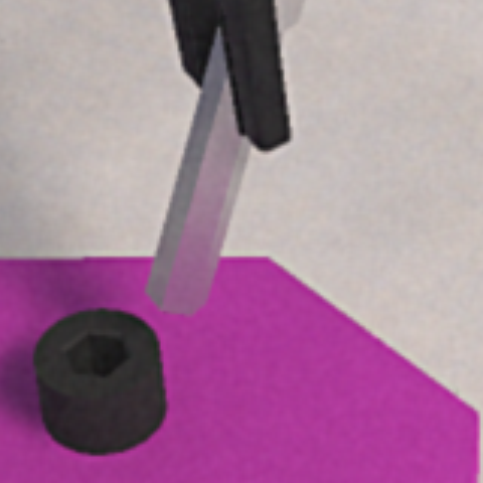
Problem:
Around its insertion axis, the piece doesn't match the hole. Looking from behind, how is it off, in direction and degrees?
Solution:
Counter-clockwise by 12°

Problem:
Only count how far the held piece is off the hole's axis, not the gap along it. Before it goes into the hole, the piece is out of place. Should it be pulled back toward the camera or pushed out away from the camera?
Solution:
Pulled back

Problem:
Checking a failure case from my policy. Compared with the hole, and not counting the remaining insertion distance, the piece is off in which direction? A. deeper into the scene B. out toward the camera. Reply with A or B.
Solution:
A

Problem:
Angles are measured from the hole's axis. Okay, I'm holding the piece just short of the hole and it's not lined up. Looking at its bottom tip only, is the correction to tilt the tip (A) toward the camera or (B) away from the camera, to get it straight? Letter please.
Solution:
B

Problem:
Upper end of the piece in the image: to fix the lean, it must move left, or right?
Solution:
left

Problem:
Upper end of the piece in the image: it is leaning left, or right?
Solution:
right

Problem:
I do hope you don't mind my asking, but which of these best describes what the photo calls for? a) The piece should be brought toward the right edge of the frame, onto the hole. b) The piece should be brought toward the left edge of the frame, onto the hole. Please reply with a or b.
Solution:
b
